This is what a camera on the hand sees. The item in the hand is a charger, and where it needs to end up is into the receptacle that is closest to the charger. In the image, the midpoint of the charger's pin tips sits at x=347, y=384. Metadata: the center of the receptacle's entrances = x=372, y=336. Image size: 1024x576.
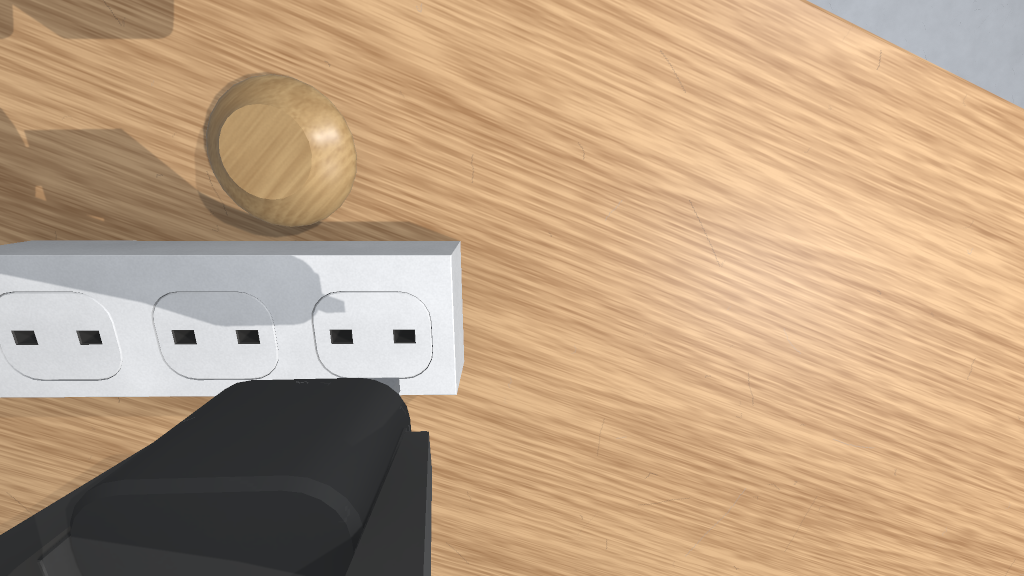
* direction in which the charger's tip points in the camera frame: [-0.02, -0.25, 0.97]
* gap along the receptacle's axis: 35.7 mm
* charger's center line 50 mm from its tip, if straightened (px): x=223, y=550
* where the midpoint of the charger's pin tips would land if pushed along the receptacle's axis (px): x=385, y=333

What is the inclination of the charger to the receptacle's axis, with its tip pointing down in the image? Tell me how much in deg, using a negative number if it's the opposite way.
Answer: +1

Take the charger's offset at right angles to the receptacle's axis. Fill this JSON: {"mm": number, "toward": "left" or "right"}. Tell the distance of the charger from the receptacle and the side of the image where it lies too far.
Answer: {"mm": 4.4, "toward": "right"}

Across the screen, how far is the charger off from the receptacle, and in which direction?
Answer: 4.4 mm to the right

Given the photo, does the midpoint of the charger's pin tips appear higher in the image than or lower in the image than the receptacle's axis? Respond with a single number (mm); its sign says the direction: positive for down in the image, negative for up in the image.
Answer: -1.1

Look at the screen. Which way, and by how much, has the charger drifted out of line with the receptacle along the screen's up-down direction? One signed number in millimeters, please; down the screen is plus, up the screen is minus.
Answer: -1.1 mm

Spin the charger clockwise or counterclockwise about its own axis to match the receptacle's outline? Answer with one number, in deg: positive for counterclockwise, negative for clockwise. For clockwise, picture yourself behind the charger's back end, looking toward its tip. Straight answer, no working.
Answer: -1
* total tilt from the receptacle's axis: 1 deg
